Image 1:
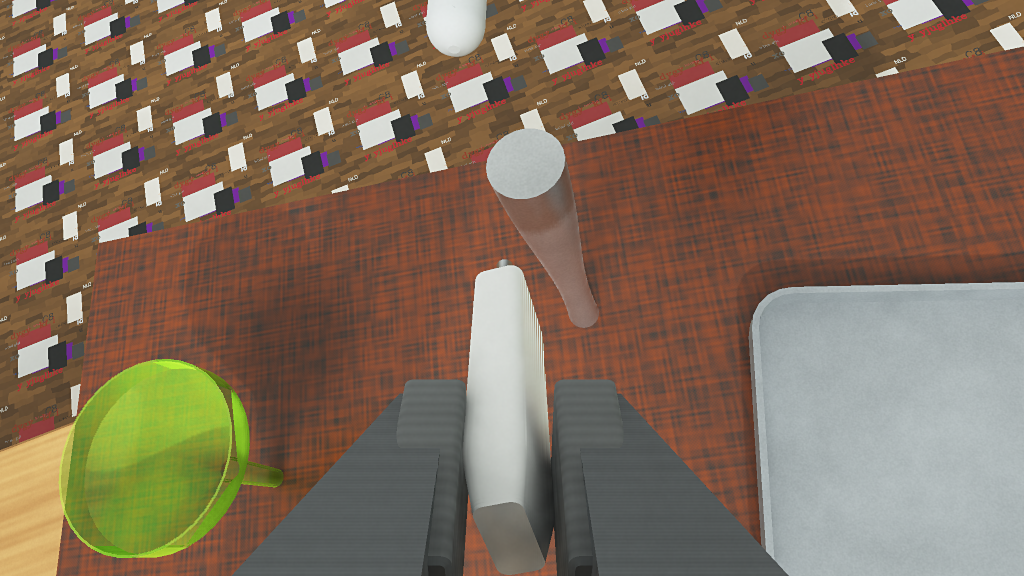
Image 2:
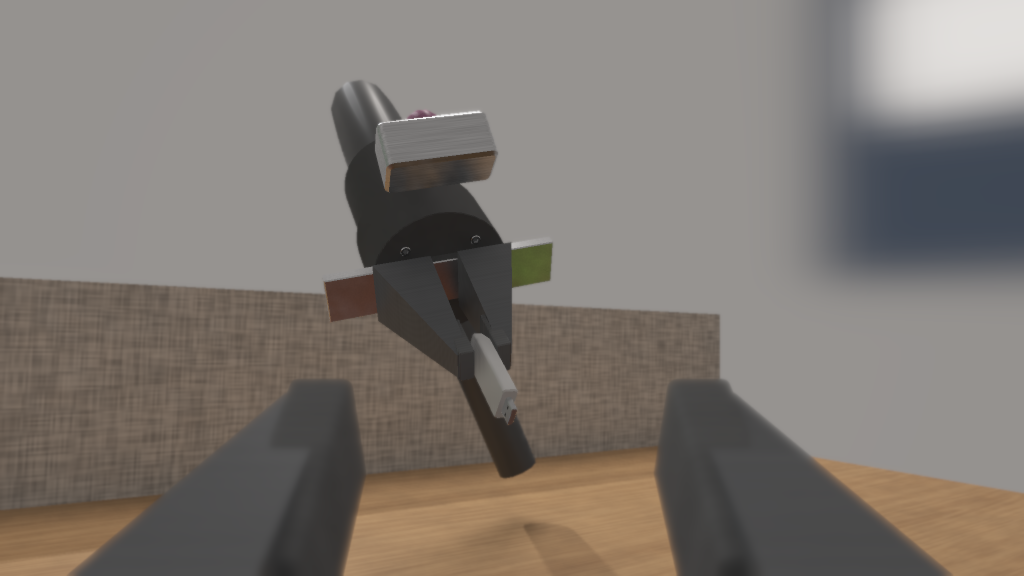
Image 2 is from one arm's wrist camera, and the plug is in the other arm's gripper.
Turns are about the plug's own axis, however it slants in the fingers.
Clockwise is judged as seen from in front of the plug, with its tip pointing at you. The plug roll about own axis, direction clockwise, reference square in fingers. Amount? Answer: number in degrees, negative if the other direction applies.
16
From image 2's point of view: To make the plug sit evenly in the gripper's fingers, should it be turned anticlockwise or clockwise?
anticlockwise
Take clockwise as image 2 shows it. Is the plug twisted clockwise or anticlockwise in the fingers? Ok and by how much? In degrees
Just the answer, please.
16 deg clockwise
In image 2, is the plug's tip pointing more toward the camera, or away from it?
toward
